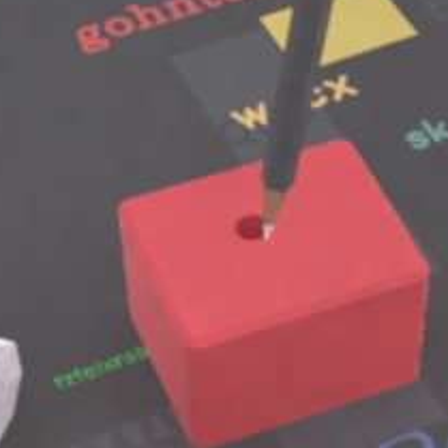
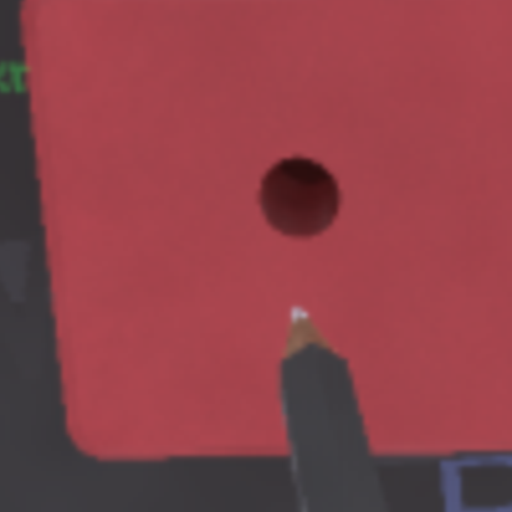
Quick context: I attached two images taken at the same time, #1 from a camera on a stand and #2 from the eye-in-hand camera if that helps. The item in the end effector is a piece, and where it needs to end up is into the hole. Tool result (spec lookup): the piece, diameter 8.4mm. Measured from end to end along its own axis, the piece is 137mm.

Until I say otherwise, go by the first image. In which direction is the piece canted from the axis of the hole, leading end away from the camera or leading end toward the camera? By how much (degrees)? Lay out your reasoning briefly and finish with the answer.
If it were straight, the piece would be seen about 44° from end-on
It's seen about 43° from end-on
Its rear end leans 44 - 43 = 1° toward the camera, so its leading end points away from the camera
=> Away, 1 degree
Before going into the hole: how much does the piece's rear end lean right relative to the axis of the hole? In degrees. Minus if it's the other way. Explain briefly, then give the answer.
Leading end at (266, 236)
50 mm back along its center line: (296, 86)
If it were straight, that would be at (264, 80)
The difference has a component of 32.0 px right
At about 4.42 px/mm, that's 32.0 / 4.42 = 7.2 mm
Its rear end leans asin(7.2 / 50) = 8° that way, so its leading end points left
=> 8
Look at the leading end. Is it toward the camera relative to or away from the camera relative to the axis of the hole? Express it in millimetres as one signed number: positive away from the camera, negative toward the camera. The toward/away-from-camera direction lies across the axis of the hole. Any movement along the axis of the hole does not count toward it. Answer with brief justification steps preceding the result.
The first image: leading end at (266, 236), hole at (252, 227)
The second image: leading end at (298, 310), hole at (299, 198)
Let g be the gap along the axis, d the offset away from the first image's camera, and s the offset to the right in the first image
s ≈ 3.6 mm
In the first image it looks -2.3 mm out along the axis: 0.7 g + 0.71 d = -2.3
In the second image it looks 12.2 mm out along the axis: 0.24 g - 0.96 d + 0.12 s = 12.2
Solving: g = 7.3 mm, d = -10.4 mm
=> -10.4
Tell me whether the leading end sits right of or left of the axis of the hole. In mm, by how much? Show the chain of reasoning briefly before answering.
Leading end at (266, 236), hole at (252, 227)
Gap along the axis ≈ 7.3 mm
Pushed straight in, it lands at (266, 256)
Its miss has a component of 13.9 px right
Scale that way ≈ 3.89 px/mm
Offset = 13.9 / 3.89 = 3.6 mm
=> Right, 3.6 mm
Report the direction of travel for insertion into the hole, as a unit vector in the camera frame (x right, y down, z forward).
[-0.01, 0.57, 0.82]
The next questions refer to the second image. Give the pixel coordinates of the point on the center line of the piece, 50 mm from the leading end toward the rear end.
(341, 504)
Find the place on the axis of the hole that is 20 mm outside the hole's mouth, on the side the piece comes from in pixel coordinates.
(290, 243)
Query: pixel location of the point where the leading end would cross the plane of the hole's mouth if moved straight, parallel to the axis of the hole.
(301, 293)
